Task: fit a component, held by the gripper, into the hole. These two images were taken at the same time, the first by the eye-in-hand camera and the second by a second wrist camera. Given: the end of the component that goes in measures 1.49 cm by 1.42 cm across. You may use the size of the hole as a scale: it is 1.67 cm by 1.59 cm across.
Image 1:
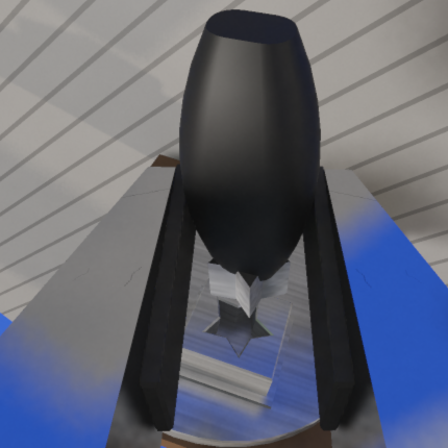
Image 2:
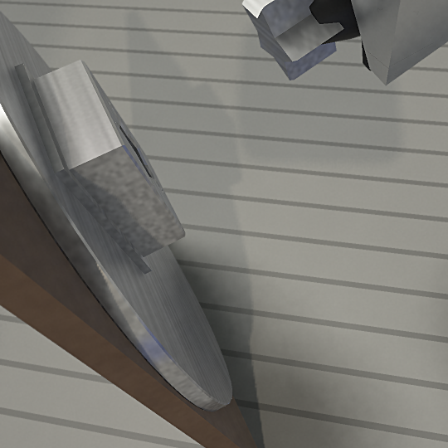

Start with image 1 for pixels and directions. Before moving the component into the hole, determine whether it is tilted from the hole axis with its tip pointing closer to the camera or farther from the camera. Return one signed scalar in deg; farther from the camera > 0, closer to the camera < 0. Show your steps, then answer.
If it were straight, the component would be seen about 37° from end-on
It's seen about 34° from end-on
Its rear end leans 37 - 34 = 3° closer to the camera, so its tip points farther from the camera
So: 3
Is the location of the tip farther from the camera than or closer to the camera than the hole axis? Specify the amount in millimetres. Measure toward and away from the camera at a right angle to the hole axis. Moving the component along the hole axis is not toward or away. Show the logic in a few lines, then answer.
Image 1: tip at [248, 284], hole at [238, 323]
Image 2: tip at [269, 41], hole at [137, 151]
Let g be the gap along the axis, d the offset away from image 1's camera, and s the offset to the right in image 1
s ≈ 0.0 mm
In image 1 it looks 7.7 mm out along the axis: 0.54 g + 0.84 d = 7.7
In image 2 it looks 28.5 mm out along the axis: 1.0 g + 0.05 d - 0.05 s = 28.5
Solving: g = 29.0 mm, d = -9.5 mm
So: Closer, 9.5 mm
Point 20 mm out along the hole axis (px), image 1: [251, 275]
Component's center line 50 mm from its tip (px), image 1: [251, 56]
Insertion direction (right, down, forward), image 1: [-0.18, 0.72, 0.67]
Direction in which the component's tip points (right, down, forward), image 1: [-0.03, 0.70, 0.71]
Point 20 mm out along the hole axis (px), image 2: [238, 104]
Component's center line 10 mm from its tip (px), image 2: [315, 11]
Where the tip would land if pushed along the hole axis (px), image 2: [110, 112]
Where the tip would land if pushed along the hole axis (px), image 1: [229, 356]
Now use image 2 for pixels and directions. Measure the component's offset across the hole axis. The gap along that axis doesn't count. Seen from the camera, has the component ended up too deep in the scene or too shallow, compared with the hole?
Too shallow
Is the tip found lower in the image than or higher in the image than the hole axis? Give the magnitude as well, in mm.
Higher, 7.2 mm
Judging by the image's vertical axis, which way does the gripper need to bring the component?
Down
